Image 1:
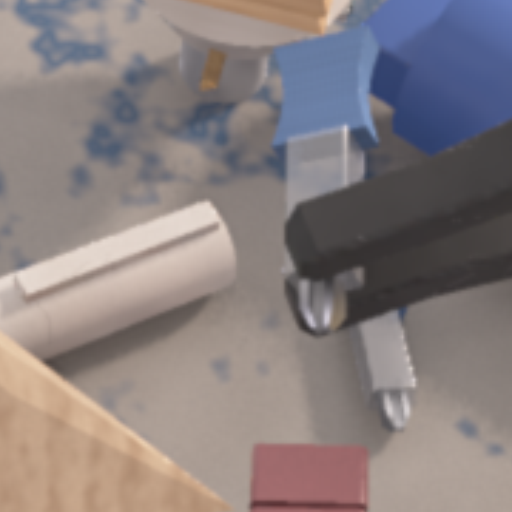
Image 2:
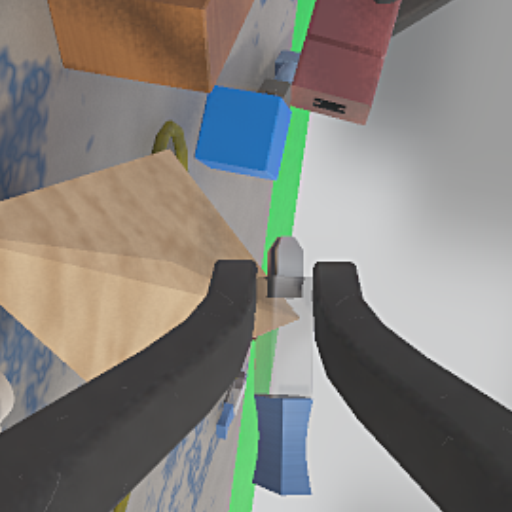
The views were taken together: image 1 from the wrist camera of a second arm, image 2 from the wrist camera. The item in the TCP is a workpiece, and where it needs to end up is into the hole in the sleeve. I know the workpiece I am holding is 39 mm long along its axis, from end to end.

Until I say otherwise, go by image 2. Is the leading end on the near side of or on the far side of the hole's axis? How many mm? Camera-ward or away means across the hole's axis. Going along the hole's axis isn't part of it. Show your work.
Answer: Image 2: leading end at [285, 236], hole at [329, 105]
Image 1: leading end at [322, 329], hole at [309, 477]
Let g be the gap along the axis, d the offset away from image 2's camera, and s the offset to the right in image 2
s ≈ -1.0 mm
In image 2 it looks 21.2 mm out along the axis: 0.97 g + 0.26 d = 21.2
In image 1 it looks 1.0 mm across the axis (right is positive): -1.0 d - 0.03 s = 1.0
Solving: g = 22.1 mm, d = -1.0 mm
Answer: 1.0 mm to the near side

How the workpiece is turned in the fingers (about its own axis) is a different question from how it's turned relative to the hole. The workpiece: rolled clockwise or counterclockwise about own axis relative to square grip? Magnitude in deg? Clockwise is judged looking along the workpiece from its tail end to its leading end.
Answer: 22° clockwise

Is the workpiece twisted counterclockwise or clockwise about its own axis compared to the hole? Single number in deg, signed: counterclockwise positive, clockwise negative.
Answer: -22

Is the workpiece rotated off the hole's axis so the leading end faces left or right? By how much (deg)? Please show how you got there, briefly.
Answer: Leading end at [285, 236]
30 mm back along its center line: [281, 429]
If it were straight, that would be at [233, 421]
The difference has a component of 48.4 px right
At about 6.45 px/mm, that's 48.4 / 6.45 = 7.5 mm
Its tail end leans asin(7.5 / 30) = 14° that way, so its leading end points left
Answer: 14° left

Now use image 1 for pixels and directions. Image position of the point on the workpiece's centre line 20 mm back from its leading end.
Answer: [324, 182]

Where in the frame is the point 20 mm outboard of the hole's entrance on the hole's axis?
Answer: [313, 338]

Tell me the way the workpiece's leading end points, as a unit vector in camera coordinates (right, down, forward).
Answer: [-0.02, 0.97, -0.24]

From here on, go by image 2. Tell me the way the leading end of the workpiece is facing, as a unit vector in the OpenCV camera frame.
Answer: [0.02, -1.00, 0.06]

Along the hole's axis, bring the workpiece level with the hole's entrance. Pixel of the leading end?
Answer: [323, 102]

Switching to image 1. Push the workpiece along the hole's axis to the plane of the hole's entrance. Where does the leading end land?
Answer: [318, 482]
